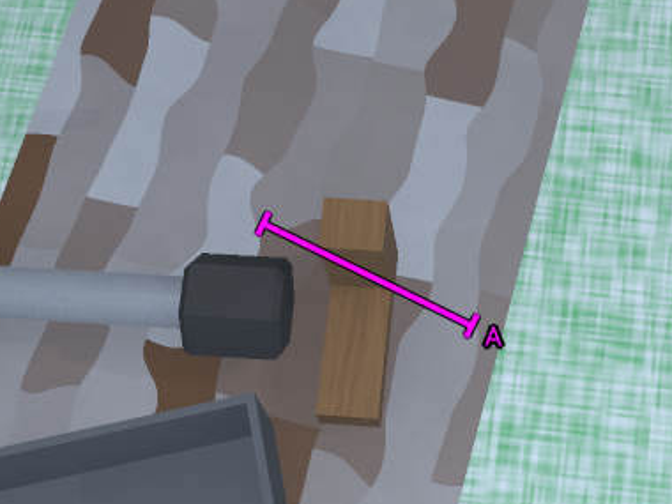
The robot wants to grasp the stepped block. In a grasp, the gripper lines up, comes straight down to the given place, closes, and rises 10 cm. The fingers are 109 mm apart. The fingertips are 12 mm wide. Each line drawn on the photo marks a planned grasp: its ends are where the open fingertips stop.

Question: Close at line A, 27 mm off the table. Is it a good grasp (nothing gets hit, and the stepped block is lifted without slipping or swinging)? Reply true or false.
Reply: true
